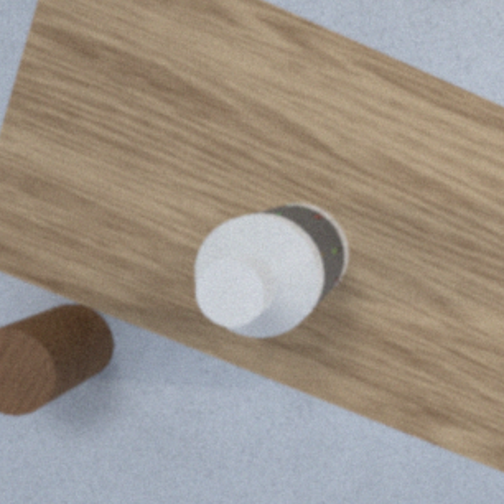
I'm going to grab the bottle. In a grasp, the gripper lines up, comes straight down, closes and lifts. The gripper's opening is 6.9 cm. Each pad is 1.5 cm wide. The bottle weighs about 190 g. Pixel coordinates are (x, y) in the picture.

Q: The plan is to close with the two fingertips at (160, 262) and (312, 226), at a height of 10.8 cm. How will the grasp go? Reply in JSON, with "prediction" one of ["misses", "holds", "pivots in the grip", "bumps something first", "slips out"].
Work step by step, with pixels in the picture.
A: Way in: clear.
The fingers overlap it by 2.3 cm from their tips.
They meet a corner or a slope.
That's too steep for friction to hold.
Answer: {"prediction": "slips out"}
